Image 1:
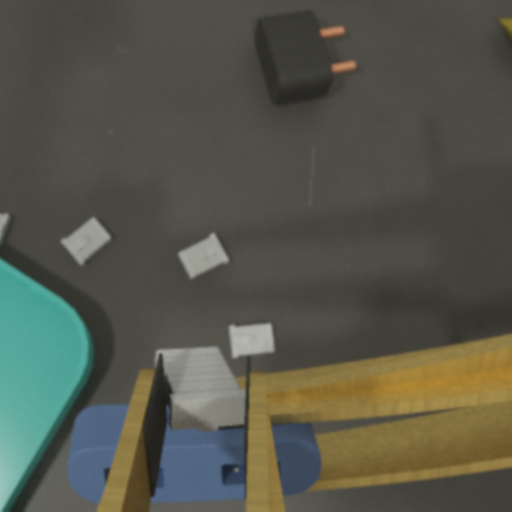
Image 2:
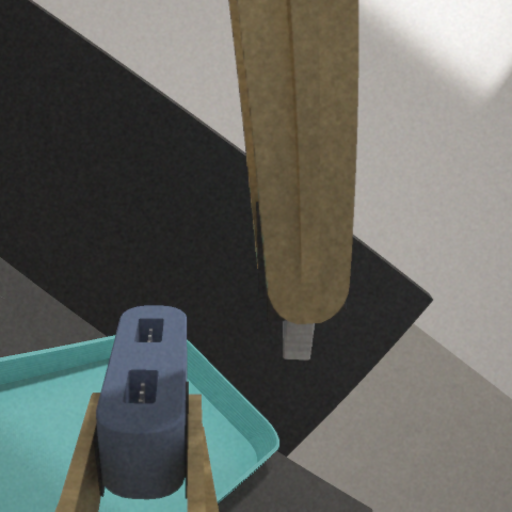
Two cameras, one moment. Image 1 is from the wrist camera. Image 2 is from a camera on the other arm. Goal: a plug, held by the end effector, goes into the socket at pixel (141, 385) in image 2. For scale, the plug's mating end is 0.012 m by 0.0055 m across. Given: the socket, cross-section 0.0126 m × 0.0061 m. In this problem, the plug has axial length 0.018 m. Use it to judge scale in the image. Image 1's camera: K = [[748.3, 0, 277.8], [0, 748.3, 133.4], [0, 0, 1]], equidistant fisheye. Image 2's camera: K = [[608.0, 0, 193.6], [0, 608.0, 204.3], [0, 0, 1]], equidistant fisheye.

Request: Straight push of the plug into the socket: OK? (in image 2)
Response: No. Swing the plug's tail end 12° further from the camera, pivoting on its leading end. Twist it 6° anticlockwise, as seen from its tail end. Move the plug 30.9 mm to the left and 13.9 mm nearer to the camera. Then slide it straight in.

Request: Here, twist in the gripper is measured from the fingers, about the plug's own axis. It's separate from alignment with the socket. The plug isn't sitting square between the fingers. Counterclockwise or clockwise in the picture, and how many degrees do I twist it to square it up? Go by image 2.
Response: Counterclockwise, 6°

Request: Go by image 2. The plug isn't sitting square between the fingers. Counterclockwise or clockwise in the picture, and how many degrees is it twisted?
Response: Clockwise, 6°
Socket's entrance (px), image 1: (251, 473)
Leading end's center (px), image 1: (186, 360)
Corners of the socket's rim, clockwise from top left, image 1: (221, 464), (280, 460), (280, 481), (221, 485)
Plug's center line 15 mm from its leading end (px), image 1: (207, 404)
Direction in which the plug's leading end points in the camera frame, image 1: [-0.34, -0.25, 0.91]
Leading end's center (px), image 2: (295, 341)
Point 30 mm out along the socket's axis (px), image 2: (135, 238)
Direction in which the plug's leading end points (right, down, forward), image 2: [0.01, 0.89, 0.45]
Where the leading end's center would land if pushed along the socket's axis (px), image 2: (294, 354)
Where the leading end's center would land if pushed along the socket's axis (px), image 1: (186, 352)

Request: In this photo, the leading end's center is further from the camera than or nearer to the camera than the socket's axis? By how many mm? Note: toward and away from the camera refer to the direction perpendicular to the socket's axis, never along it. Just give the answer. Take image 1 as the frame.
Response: Nearer, 32.3 mm

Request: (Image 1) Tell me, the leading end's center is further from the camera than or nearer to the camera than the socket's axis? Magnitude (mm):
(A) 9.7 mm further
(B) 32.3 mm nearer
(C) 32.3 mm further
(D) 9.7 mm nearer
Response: B
